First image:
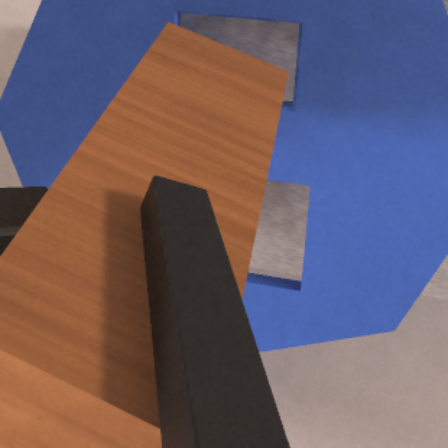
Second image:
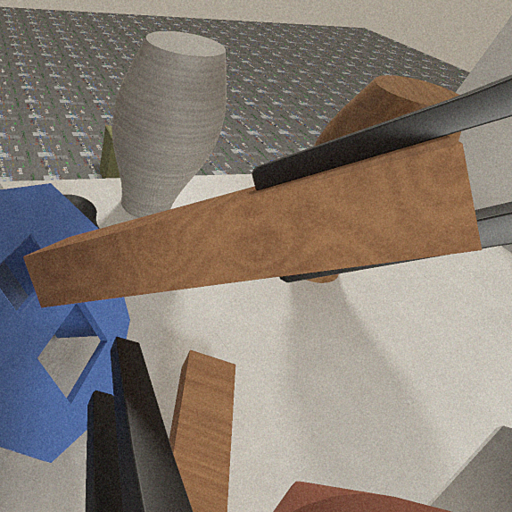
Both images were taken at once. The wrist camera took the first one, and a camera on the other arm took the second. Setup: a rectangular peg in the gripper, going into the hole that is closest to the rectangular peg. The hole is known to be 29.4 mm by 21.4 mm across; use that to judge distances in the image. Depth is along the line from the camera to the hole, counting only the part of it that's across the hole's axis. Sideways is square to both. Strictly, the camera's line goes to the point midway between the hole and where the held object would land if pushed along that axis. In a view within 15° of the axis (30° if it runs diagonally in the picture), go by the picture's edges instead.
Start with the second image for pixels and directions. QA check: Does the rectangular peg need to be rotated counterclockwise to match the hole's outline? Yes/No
Yes
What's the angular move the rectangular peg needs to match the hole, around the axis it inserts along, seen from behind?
18 degrees counterclockwise
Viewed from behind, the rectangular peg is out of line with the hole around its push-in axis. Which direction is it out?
Clockwise
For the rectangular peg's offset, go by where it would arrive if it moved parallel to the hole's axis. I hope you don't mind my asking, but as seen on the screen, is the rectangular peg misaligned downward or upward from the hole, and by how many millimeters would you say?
Downward, 1.2 mm
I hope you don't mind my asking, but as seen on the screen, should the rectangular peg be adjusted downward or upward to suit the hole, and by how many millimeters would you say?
Upward, 1.2 mm
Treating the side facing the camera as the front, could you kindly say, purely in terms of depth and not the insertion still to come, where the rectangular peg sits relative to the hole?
In front of it
